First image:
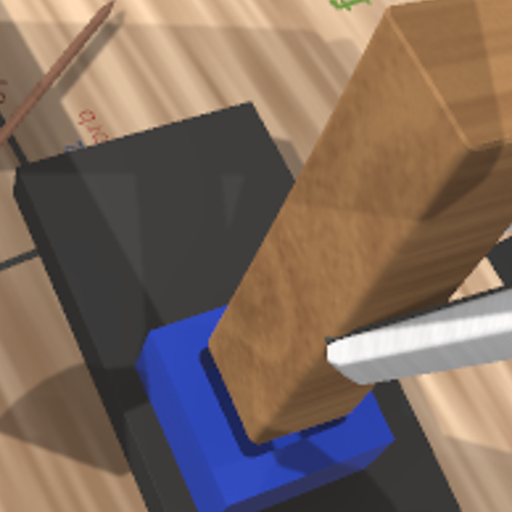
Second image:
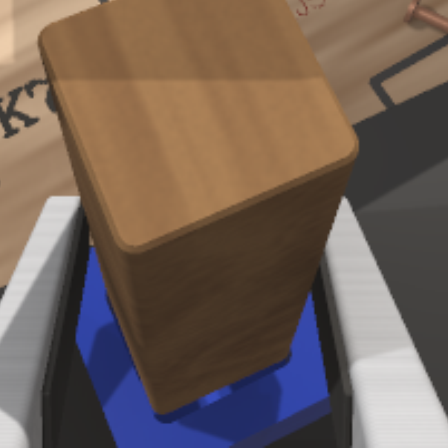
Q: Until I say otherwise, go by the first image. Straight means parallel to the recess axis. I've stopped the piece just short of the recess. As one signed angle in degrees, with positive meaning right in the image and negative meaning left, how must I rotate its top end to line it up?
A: -2°
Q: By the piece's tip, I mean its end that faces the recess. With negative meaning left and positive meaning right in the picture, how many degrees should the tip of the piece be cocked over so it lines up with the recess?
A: 2°
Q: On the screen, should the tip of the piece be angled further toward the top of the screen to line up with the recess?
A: Yes
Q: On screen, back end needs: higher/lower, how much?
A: Lower, 2°
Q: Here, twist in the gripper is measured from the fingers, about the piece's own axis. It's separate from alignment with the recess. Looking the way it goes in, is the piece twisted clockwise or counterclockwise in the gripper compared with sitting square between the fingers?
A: It's twisted counterclockwise in the gripper.
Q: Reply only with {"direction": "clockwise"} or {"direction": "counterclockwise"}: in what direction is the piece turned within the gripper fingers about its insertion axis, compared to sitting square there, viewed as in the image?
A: {"direction": "counterclockwise"}
